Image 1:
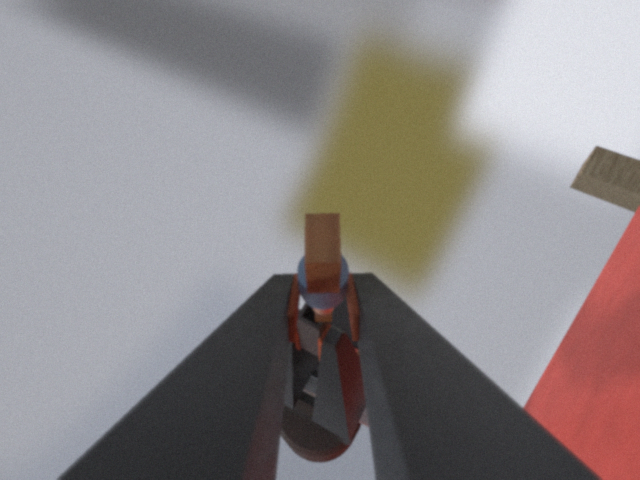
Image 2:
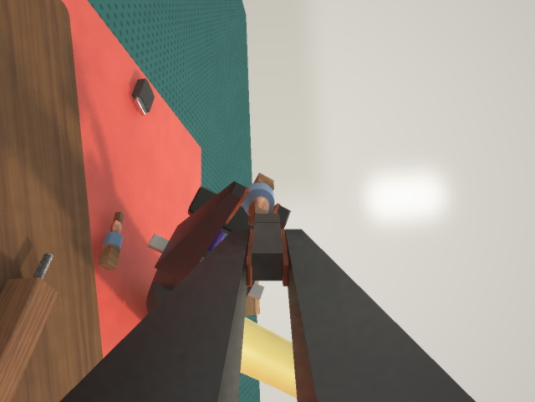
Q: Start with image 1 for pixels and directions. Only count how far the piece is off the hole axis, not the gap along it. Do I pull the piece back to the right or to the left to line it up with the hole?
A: left
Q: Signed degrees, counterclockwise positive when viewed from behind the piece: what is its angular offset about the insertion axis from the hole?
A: +29
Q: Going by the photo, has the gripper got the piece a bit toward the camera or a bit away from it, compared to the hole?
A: A bit toward the camera, 1.7 mm.
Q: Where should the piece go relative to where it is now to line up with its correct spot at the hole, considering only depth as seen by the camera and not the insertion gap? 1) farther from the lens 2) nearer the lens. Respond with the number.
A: 1
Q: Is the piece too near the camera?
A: Yes
